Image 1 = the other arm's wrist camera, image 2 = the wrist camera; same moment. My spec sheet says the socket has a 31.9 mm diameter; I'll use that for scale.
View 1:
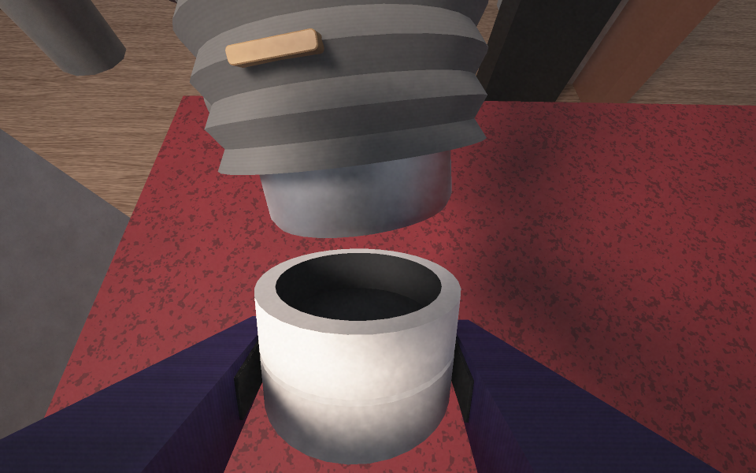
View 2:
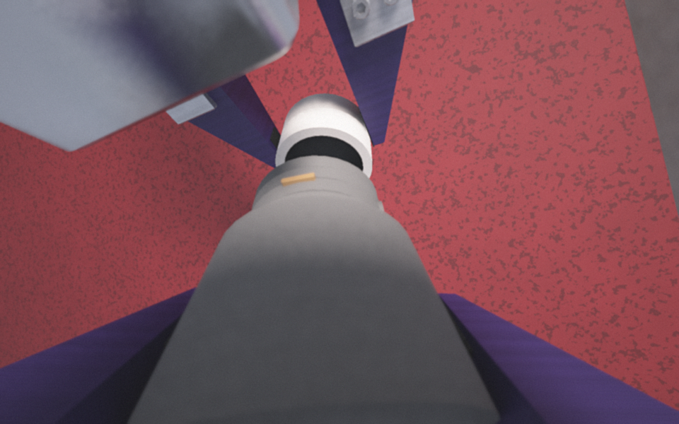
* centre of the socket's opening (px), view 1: [360, 277]
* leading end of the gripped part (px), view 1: [362, 206]
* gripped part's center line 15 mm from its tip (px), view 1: [349, 114]
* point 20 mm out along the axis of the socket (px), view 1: [361, 175]
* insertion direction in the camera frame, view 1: [-0.03, 0.97, 0.26]
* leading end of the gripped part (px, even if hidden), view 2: [317, 191]
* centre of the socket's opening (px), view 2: [324, 168]
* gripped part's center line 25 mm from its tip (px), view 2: [318, 244]
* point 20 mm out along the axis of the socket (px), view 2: [320, 206]
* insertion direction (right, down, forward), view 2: [0.02, -0.79, 0.61]
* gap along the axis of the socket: 14.8 mm
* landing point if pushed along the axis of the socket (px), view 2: [320, 164]
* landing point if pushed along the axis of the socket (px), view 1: [361, 283]
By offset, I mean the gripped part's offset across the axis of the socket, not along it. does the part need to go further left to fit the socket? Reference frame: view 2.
no
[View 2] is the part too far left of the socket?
yes
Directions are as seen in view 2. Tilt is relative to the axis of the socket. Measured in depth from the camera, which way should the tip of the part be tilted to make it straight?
Toward the camera
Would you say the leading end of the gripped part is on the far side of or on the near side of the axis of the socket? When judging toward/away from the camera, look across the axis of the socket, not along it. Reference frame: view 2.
near side
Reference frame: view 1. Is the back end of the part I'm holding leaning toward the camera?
Yes.
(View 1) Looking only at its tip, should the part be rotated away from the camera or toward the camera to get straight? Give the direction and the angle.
Toward the camera, 6°
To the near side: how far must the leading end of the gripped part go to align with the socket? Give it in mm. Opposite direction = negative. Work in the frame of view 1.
-2.8
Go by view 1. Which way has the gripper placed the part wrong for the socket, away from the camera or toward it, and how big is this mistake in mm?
Toward the camera, 2.8 mm.
